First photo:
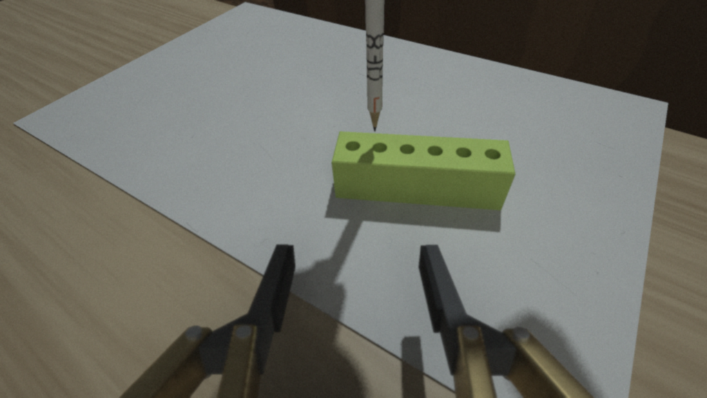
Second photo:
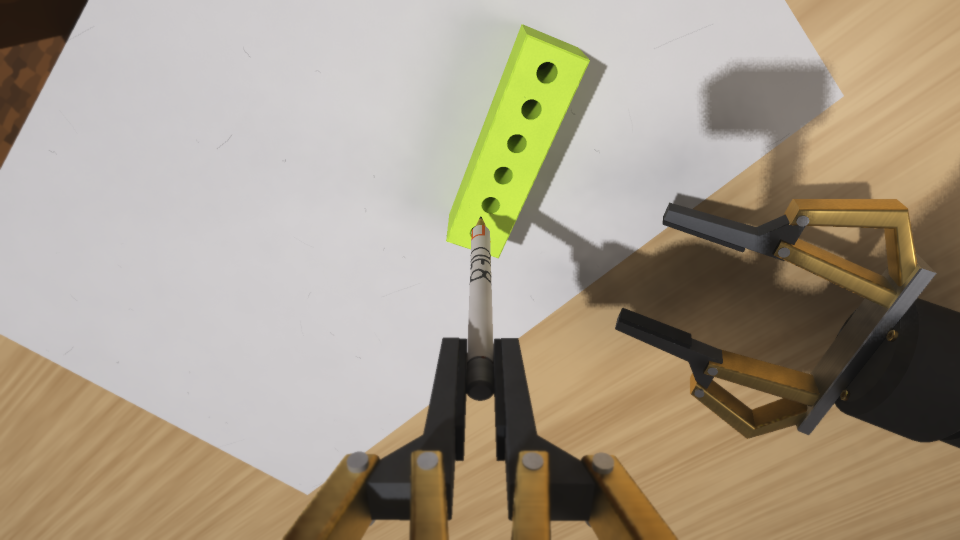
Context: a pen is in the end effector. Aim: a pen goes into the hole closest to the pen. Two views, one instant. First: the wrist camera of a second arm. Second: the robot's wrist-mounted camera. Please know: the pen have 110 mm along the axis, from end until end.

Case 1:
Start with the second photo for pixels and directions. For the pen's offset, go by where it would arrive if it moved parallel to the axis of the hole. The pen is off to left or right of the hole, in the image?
Left

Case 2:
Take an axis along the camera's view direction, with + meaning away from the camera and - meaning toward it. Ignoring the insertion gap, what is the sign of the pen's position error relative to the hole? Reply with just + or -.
+

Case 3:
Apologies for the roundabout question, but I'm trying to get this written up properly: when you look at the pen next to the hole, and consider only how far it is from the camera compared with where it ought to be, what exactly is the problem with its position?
It's too far from the camera

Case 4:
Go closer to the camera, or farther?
Closer.
